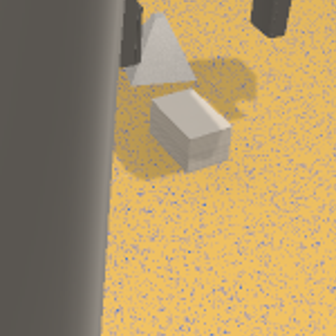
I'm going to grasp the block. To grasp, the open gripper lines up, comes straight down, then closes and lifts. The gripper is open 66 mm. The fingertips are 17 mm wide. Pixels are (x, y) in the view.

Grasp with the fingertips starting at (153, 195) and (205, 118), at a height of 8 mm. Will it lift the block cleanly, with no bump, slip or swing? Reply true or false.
false
